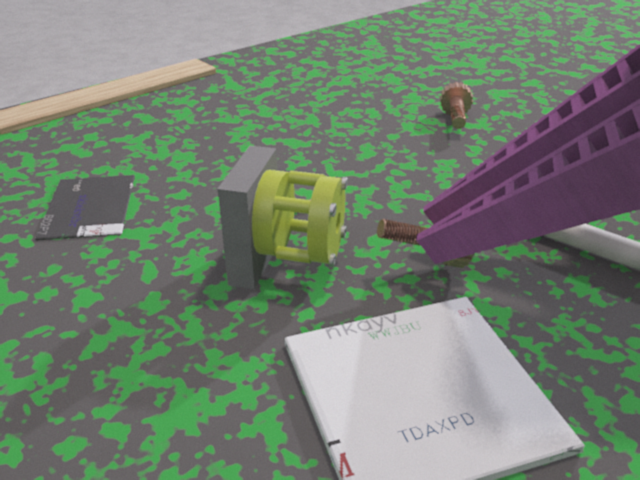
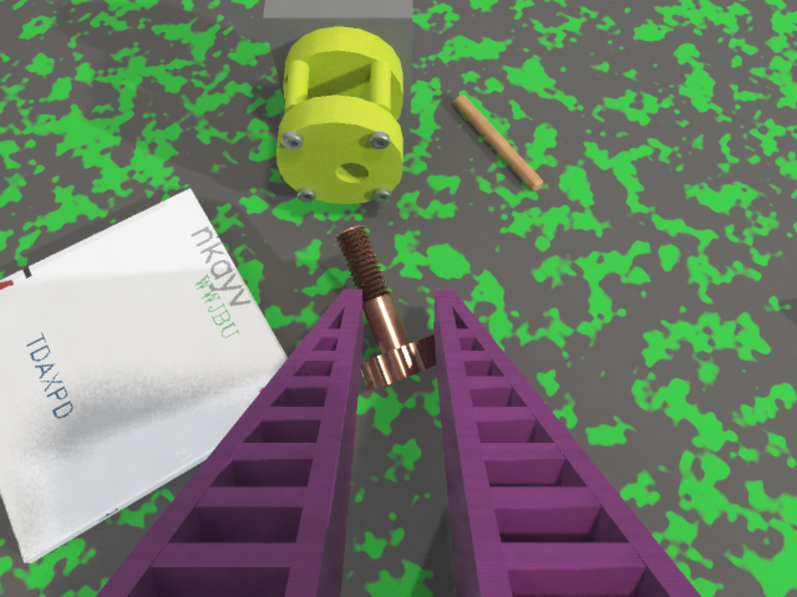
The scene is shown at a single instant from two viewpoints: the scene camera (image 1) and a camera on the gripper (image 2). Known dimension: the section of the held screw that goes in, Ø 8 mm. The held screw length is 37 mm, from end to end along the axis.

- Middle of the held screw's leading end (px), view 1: (380, 228)
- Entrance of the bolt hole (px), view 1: (338, 222)
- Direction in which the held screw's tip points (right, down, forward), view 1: [-0.94, -0.17, -0.29]
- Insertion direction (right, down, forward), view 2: [0.00, -0.92, 0.39]
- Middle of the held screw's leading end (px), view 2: (350, 230)
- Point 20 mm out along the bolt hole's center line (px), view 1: (388, 229)

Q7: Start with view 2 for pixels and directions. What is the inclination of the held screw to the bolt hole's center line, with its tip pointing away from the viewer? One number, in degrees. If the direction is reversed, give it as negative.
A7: -17.3

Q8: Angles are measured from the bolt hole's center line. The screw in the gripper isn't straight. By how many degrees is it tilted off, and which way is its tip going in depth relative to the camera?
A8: 17.3°, tip toward the camera
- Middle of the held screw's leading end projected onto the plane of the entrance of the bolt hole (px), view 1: (338, 222)
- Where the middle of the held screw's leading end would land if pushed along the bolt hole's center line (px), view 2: (352, 173)

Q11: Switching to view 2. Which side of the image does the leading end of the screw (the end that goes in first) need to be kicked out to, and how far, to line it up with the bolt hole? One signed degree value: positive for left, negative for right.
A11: -22.8°

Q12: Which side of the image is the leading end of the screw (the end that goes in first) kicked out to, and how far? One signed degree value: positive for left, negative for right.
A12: 22.8°
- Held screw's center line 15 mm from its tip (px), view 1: (415, 235)
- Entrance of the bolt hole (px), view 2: (352, 173)
